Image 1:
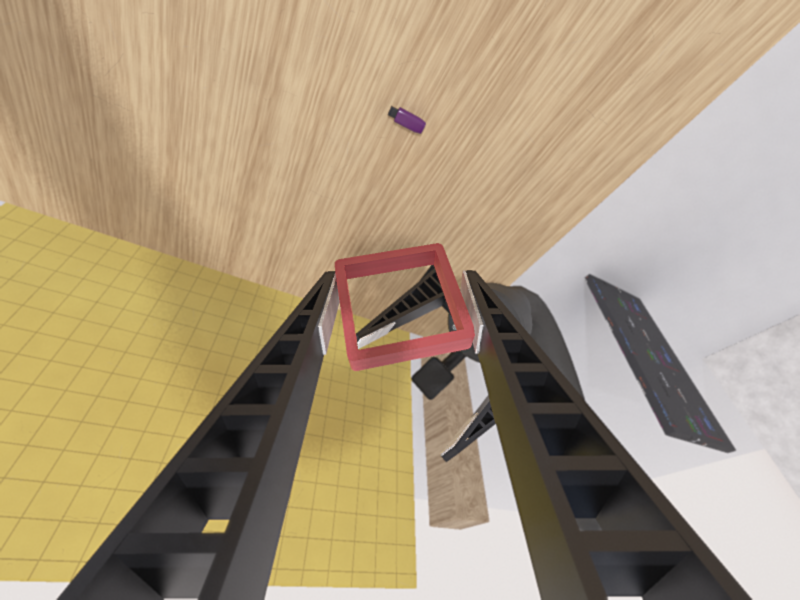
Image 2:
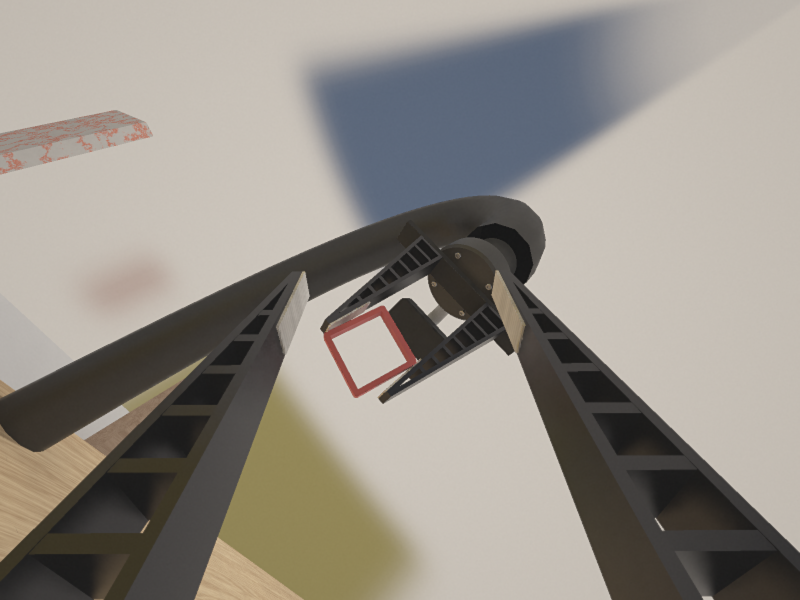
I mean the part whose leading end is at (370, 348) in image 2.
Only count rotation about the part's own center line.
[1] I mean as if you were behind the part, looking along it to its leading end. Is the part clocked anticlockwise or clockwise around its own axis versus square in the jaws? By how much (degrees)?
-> anticlockwise, 12°
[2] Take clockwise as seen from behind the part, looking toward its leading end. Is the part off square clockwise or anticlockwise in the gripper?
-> anticlockwise
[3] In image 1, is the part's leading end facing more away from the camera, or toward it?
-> away
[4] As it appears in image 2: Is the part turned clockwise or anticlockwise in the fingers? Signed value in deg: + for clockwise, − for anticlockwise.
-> 12
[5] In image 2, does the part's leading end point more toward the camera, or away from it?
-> toward
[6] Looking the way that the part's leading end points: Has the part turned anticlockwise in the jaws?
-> yes
